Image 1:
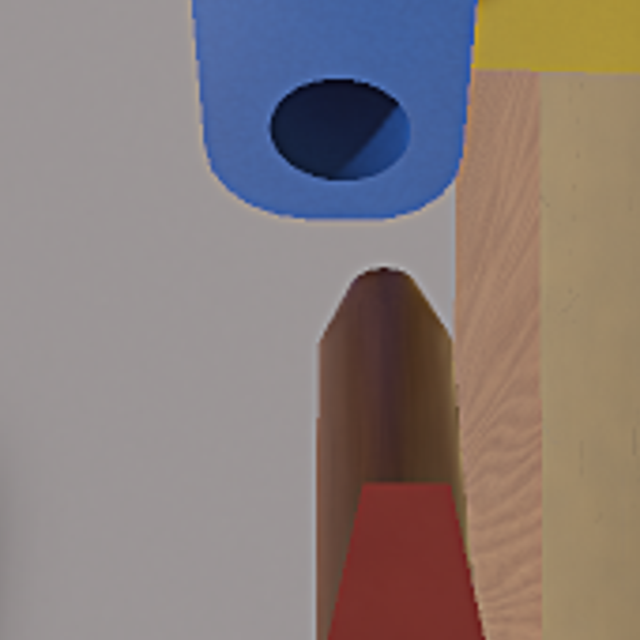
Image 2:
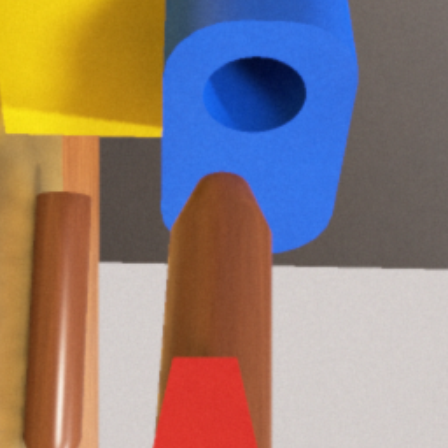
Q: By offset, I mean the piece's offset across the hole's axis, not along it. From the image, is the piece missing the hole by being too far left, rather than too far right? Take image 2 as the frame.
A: Yes

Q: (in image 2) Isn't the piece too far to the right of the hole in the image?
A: No

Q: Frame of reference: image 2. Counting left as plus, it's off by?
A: 4.4 mm

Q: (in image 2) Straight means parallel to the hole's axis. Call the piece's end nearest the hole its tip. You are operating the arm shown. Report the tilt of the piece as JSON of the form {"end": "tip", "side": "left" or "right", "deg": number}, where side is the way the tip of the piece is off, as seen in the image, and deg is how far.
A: {"end": "tip", "side": "right", "deg": 2.8}

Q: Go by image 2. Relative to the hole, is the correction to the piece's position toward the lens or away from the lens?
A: Away from the lens

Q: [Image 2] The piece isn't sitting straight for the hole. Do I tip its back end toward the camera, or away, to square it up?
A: Toward
